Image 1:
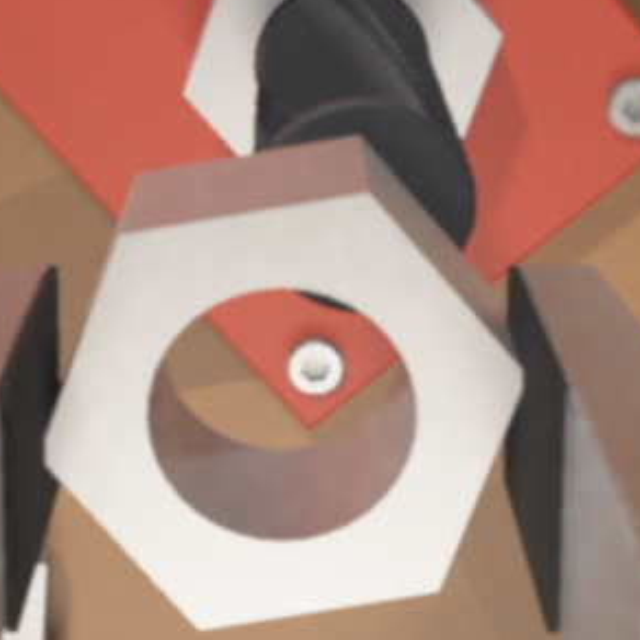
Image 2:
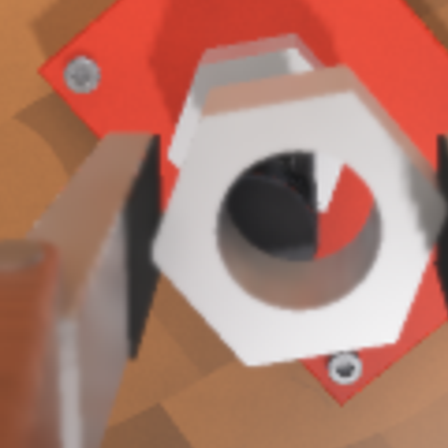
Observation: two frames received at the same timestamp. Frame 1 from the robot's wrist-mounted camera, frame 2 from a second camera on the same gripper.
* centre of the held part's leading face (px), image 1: [282, 335]
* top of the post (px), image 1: [362, 209]
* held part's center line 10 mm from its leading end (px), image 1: [282, 393]
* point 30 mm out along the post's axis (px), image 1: [386, 375]
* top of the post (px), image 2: [250, 240]
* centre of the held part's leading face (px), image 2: [299, 189]
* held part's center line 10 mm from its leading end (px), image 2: [299, 219]
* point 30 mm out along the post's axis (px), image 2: [236, 358]
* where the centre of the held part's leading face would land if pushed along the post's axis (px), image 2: [299, 177]
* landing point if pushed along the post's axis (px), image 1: [282, 312]

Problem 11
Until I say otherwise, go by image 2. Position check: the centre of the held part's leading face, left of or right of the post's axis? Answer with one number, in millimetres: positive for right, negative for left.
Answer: 5.0

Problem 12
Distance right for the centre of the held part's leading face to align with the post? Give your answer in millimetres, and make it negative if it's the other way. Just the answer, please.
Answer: -5.0

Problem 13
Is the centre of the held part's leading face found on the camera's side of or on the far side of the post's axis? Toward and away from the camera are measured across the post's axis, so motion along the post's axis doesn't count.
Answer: camera's side

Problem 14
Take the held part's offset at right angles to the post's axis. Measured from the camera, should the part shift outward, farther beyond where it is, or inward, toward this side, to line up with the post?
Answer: Outward

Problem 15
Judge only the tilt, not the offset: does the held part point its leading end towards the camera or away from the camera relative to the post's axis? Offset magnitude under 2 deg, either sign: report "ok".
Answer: ok

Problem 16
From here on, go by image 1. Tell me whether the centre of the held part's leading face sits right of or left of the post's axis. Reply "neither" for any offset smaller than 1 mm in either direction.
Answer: left

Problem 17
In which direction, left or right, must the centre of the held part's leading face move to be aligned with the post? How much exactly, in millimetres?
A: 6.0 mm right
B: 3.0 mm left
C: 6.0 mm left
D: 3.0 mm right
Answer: A
